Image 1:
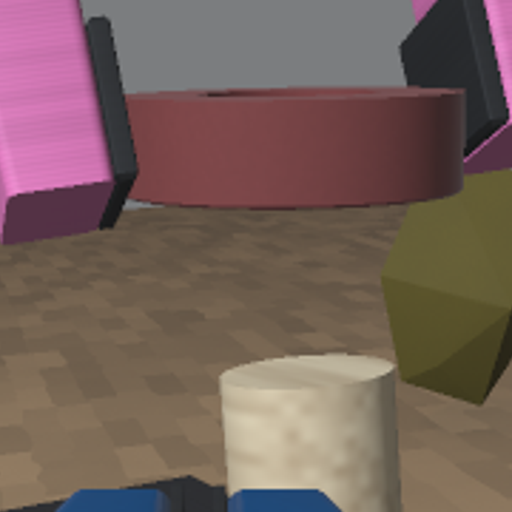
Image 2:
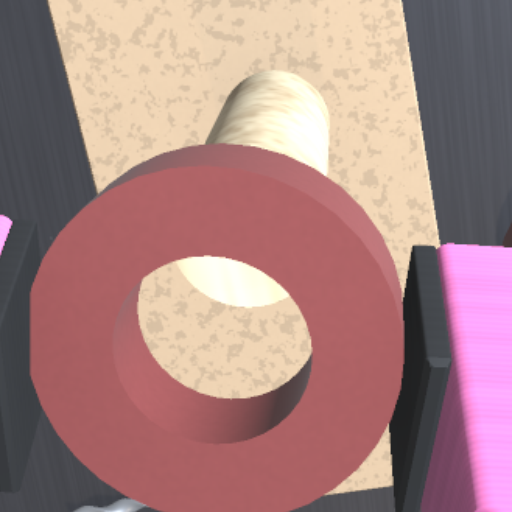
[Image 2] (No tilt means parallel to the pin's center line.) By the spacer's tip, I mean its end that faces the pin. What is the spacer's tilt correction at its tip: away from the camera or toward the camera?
The tip needs 2° toward the camera.
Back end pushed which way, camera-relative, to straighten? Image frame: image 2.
Away from the camera.
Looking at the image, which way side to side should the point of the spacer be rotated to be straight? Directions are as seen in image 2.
Left
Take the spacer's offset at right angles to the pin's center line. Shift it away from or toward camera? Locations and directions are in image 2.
Toward
